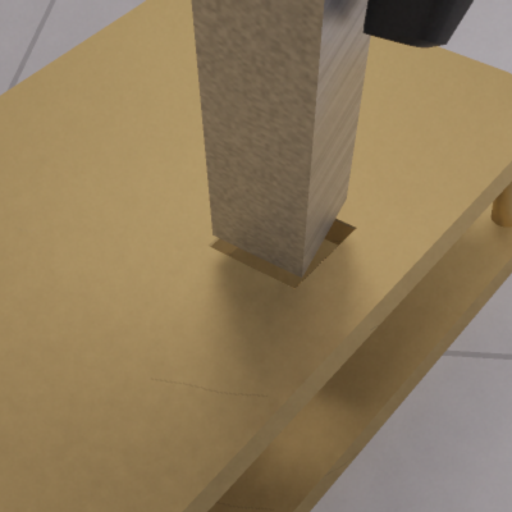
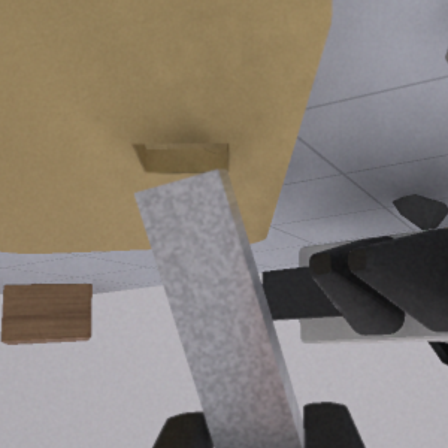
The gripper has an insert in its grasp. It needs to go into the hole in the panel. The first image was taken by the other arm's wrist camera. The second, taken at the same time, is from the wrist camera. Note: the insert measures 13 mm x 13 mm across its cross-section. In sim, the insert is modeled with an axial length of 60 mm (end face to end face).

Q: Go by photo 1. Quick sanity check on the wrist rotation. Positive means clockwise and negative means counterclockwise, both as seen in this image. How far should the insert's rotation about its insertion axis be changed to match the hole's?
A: 9°

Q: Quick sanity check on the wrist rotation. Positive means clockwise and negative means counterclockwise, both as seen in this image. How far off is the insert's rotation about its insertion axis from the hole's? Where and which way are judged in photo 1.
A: -9°

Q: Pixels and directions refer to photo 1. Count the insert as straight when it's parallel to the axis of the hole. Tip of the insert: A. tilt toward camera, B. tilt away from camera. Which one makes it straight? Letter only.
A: A

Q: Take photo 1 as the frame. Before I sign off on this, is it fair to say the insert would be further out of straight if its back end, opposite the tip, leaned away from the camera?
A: No

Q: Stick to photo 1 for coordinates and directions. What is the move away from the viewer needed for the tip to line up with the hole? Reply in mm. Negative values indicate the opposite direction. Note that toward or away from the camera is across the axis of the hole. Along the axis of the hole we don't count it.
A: 0.0

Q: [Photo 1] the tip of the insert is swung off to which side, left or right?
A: left

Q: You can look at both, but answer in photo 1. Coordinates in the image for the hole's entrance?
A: [282, 236]

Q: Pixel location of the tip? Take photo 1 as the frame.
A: [280, 216]

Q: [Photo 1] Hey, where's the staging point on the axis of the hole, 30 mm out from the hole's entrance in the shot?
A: [275, 39]

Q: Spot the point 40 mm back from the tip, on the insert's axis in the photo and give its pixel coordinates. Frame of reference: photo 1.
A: [286, 25]

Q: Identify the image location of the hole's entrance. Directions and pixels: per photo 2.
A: [184, 159]

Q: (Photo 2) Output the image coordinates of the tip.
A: [184, 180]

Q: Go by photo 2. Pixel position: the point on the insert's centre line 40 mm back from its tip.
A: [254, 410]

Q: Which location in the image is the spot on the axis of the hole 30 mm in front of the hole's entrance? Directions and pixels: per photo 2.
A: [188, 348]

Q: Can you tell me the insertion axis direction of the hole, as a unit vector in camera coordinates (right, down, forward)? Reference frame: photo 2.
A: [-0.07, -0.97, 0.22]

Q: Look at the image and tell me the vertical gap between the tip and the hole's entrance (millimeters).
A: 3.5 mm

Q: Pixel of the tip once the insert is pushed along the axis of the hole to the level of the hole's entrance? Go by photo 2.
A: [183, 160]

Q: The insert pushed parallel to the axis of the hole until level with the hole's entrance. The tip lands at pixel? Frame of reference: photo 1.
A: [281, 237]

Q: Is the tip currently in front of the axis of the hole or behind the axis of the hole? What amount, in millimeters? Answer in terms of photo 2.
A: behind, 0.2 mm
